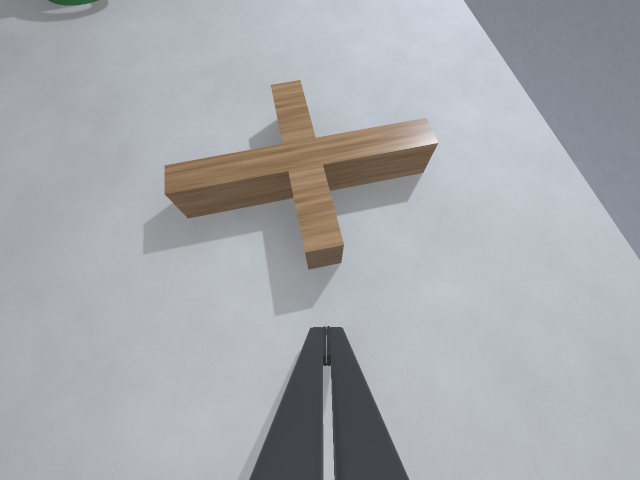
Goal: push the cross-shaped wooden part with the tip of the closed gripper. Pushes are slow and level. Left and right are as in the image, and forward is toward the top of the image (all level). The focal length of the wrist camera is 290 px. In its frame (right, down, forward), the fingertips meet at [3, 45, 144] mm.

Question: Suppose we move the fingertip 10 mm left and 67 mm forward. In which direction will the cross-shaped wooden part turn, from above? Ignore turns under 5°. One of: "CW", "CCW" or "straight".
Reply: straight

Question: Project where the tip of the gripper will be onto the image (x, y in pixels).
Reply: [307, 212]

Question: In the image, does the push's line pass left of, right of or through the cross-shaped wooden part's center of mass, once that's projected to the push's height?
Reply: Through it
